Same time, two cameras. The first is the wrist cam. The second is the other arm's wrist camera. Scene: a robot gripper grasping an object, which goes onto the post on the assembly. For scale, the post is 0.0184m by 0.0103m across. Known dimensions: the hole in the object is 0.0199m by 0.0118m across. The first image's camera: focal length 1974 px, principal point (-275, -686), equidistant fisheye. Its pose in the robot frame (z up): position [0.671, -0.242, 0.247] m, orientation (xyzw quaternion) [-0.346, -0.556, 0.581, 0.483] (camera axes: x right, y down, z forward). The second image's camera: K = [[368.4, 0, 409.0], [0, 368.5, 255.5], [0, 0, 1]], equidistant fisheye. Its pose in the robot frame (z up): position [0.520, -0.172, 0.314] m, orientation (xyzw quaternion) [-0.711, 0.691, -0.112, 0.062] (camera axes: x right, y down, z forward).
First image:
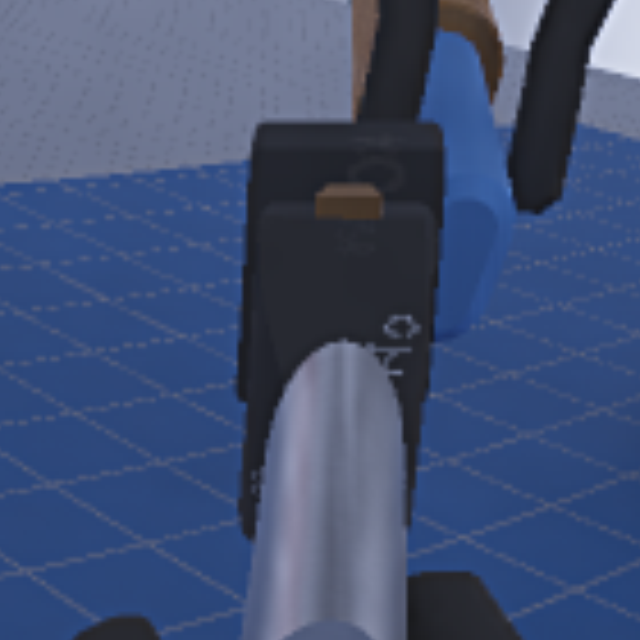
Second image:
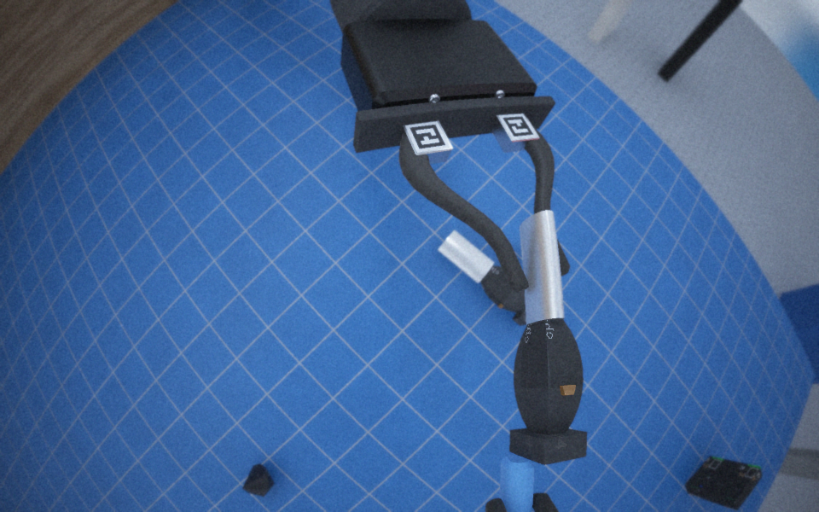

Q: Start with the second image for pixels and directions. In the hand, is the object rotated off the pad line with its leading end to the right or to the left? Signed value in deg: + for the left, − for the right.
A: +19
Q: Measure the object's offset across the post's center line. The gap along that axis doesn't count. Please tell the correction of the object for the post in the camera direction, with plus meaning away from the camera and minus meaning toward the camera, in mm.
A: -4 mm
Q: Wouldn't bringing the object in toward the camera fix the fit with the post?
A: Yes
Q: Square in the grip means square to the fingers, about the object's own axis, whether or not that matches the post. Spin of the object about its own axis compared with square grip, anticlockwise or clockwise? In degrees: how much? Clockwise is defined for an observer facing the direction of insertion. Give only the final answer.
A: 1° clockwise
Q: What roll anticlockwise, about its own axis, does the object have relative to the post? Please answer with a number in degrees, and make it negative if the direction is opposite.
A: +15
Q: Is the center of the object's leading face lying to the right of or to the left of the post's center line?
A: Right
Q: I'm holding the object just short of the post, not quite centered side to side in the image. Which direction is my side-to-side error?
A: Rightward.
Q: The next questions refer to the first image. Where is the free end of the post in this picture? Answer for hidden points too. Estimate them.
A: (452, 266)
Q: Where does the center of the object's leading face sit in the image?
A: (341, 248)
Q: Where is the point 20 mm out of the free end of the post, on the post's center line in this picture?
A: (461, 345)
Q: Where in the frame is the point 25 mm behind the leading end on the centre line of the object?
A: (338, 347)
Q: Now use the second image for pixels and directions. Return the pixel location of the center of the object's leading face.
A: (546, 454)
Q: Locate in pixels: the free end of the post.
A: (517, 458)
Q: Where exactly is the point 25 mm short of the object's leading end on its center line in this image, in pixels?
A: (546, 387)
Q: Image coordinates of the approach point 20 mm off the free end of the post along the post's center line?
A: (518, 404)
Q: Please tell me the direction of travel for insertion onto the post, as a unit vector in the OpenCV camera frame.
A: [-0.01, 0.95, -0.31]
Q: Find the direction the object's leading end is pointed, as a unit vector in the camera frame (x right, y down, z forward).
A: [-0.01, 0.95, -0.31]
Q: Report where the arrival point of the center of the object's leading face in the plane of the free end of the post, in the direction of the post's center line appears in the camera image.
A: (546, 455)
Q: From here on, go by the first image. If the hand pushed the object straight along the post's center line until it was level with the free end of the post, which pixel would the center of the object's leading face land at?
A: (341, 247)
